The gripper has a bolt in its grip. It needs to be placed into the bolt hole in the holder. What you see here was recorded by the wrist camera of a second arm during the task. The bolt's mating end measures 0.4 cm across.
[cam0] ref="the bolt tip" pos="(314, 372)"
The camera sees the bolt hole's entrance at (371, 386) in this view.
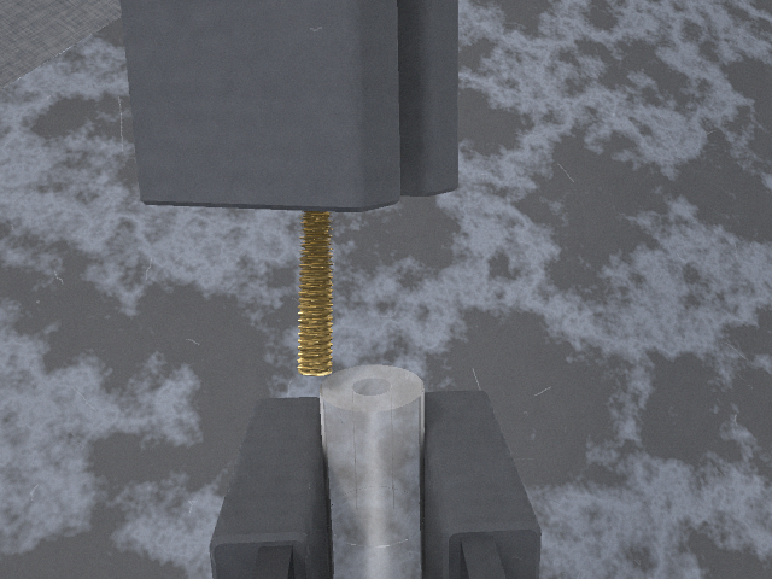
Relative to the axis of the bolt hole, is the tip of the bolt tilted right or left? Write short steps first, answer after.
Tip at (314, 372)
10 mm back along its center line: (315, 283)
If it were straight, that would be at (310, 287)
The difference has a component of 5.3 px right
At about 9.23 px/mm, that's 5.3 / 9.23 = 0.6 mm
Its rear end leans asin(0.6 / 10) = 3° that way, so its tip points left
So: Left
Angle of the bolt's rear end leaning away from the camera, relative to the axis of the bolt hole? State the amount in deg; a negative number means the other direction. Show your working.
If it were straight, the bolt would be seen about 65° from end-on
It's seen about 76° from end-on
Its rear end leans 76 - 65 = 11° away from the camera, so its tip points toward the camera
So: 11
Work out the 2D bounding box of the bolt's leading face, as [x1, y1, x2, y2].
[297, 368, 332, 376]
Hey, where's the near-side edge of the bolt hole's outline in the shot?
(372, 395)
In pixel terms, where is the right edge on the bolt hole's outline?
(391, 385)
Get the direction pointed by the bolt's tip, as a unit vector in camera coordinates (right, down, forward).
[-0.02, 0.99, 0.12]
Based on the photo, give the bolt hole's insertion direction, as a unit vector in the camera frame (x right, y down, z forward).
[0.02, 0.95, 0.32]
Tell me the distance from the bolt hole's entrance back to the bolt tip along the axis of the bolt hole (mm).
1.9
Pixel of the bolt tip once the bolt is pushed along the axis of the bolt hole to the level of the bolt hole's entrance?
(315, 387)
